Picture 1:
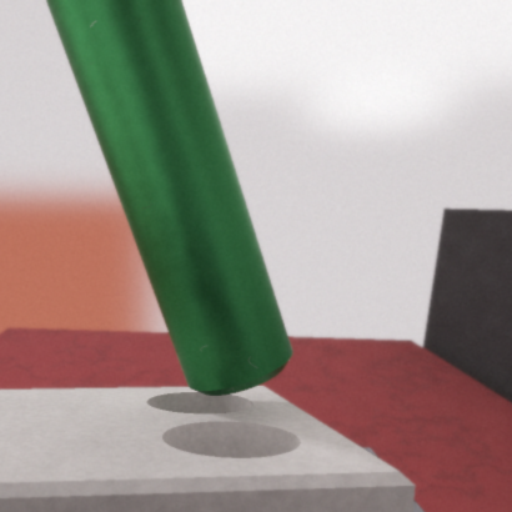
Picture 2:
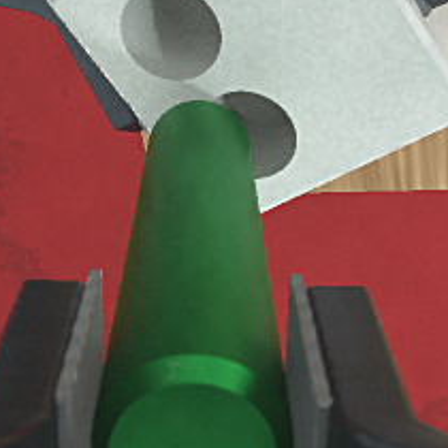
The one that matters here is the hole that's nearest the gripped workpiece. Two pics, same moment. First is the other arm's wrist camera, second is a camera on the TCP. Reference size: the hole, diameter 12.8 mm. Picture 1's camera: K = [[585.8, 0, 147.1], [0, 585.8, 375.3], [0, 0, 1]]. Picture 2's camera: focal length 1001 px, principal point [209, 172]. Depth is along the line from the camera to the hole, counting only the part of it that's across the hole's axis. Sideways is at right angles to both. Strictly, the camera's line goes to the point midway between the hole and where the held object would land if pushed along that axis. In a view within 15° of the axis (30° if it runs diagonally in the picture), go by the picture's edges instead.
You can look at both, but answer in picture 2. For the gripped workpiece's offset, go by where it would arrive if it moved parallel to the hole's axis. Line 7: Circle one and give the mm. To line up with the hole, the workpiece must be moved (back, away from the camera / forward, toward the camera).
Forward, toward the camera, 2.2 mm
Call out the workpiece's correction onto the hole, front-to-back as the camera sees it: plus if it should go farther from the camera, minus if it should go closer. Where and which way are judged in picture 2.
-2.2 mm
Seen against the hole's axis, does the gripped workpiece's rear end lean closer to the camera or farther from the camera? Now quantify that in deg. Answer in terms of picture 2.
Closer, 20°
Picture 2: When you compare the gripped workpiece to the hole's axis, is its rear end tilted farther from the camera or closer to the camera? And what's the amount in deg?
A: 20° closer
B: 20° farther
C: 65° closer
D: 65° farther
A
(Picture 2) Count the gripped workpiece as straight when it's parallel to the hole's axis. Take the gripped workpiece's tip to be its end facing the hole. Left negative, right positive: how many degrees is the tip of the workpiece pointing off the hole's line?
-8°
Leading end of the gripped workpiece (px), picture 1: [242, 376]
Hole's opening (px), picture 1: [199, 402]
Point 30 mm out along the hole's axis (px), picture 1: [203, 141]
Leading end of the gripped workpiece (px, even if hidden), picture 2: [198, 147]
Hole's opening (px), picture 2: [246, 136]
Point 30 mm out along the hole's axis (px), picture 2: [181, 284]
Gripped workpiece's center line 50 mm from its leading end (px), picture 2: [194, 328]
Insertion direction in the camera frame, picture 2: [0.25, -0.53, 0.81]
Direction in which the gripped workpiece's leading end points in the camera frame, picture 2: [0.00, -0.30, 0.95]
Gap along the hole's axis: 3.6 mm
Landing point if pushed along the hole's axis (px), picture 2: [206, 132]
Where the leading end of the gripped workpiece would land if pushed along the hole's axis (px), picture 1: [241, 406]
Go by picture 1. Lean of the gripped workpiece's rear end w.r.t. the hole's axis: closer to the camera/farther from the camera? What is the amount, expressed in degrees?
Closer, 9°
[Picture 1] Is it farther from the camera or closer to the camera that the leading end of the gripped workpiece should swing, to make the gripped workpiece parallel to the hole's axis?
Closer
